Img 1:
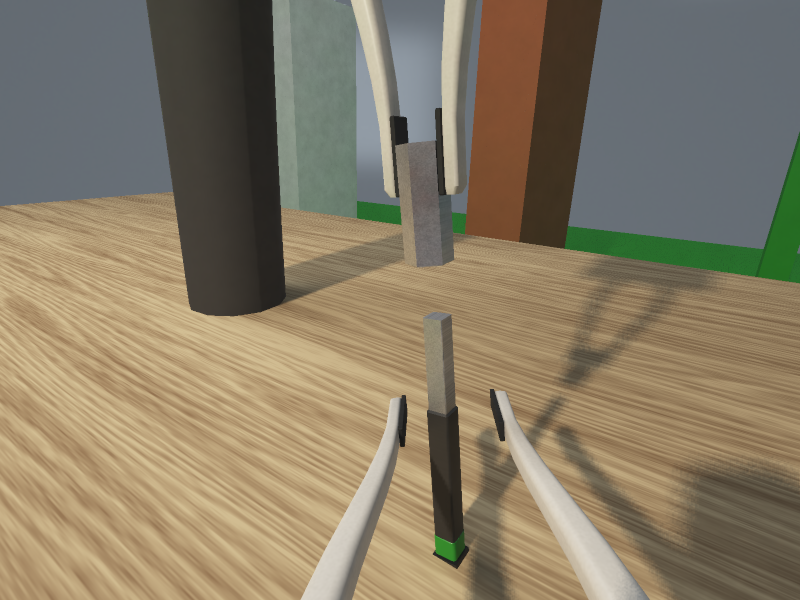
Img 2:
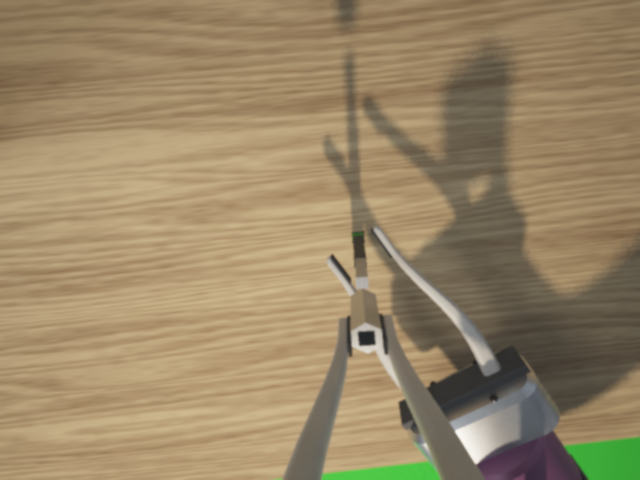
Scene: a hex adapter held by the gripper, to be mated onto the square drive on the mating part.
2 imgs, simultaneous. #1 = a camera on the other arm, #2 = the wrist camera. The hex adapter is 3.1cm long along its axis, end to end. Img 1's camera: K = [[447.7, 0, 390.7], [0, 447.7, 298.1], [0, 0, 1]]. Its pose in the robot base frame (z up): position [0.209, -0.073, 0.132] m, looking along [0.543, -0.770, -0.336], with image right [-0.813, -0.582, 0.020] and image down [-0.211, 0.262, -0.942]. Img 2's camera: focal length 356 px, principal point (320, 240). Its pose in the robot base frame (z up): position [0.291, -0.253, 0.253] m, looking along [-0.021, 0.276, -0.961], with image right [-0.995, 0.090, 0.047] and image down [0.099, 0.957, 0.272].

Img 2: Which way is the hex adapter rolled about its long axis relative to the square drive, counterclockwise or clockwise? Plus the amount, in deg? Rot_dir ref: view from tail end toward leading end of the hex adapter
Counterclockwise, 2 deg
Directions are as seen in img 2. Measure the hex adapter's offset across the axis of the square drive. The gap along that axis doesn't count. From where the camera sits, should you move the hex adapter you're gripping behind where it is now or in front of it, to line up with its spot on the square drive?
In front
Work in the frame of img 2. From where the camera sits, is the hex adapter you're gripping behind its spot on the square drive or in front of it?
Behind
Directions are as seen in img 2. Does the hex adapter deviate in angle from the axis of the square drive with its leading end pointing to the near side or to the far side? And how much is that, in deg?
Near side, 1 deg
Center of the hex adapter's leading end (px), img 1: (429, 262)
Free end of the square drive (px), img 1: (437, 316)
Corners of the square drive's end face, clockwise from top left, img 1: (422, 317), (433, 311), (452, 314), (441, 320)
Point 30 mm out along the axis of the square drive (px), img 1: (431, 211)
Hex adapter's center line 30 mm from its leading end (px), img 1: (421, 148)
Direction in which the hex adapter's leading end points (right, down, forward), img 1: [0.09, 0.96, 0.28]
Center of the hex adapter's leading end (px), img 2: (363, 301)
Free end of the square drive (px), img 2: (362, 282)
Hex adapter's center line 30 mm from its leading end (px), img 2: (366, 336)
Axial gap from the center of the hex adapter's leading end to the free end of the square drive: 0.0163 m
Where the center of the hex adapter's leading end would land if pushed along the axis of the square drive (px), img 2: (362, 287)
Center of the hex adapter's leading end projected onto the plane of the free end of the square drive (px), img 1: (432, 318)
